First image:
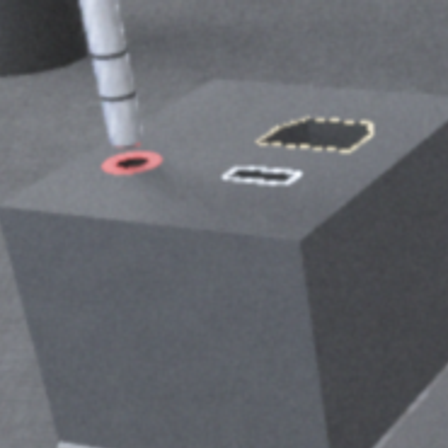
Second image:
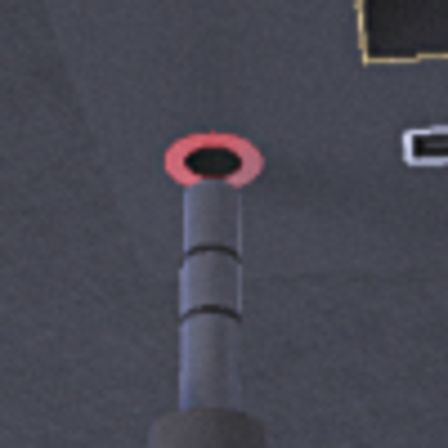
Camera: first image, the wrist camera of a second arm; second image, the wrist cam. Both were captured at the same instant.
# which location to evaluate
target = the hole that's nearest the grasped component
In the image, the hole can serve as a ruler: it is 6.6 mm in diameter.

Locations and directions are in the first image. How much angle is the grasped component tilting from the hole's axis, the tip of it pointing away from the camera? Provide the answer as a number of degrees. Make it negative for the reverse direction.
0
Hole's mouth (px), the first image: [132, 162]
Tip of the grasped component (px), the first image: [128, 145]
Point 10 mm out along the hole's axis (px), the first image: [121, 110]
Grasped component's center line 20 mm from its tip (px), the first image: [105, 35]
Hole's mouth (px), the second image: [213, 162]
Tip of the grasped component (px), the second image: [213, 188]
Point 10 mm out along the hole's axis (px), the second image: [212, 239]
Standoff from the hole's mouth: 3 mm
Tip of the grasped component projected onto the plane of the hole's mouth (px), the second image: [213, 162]
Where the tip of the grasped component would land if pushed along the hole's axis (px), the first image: [132, 162]
